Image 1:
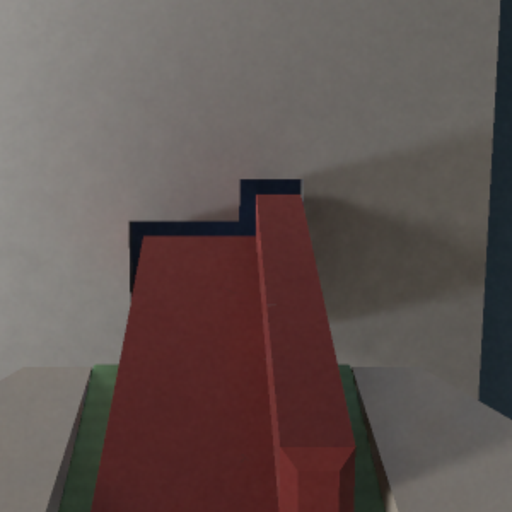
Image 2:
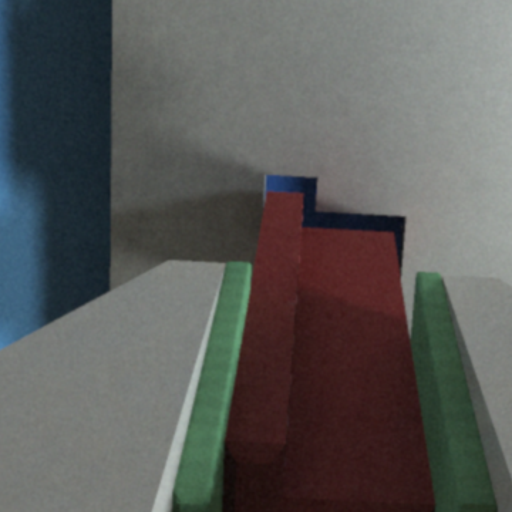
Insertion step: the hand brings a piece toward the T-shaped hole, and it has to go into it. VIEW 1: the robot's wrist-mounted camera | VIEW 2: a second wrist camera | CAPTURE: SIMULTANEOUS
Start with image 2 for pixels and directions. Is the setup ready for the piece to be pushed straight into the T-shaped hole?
Yes. It's lined up and straight, so guide it straight in.
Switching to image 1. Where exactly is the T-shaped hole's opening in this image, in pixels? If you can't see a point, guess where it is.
(216, 262)
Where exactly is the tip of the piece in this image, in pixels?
(221, 265)
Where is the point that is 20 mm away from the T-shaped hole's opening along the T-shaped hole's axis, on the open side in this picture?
(214, 361)
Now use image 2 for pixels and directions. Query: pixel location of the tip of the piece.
(327, 251)
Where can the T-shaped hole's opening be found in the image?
(332, 245)
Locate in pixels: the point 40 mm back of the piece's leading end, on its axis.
(326, 502)
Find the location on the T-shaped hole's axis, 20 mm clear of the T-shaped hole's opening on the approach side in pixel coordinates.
(333, 340)
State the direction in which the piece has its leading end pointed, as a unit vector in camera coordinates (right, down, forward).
[0.00, -0.24, 0.97]
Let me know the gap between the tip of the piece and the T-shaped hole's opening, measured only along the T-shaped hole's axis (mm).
1.2 mm
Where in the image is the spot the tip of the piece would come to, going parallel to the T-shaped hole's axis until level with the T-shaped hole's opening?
(327, 246)
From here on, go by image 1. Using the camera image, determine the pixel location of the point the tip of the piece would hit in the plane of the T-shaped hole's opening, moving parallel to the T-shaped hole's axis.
(221, 260)
